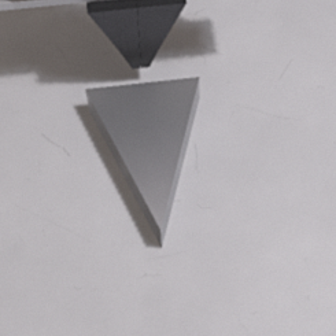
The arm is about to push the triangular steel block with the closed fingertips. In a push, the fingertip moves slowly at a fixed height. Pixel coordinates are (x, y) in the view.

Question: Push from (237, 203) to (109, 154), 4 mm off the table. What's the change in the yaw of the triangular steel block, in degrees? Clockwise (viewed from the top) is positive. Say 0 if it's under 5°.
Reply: 55
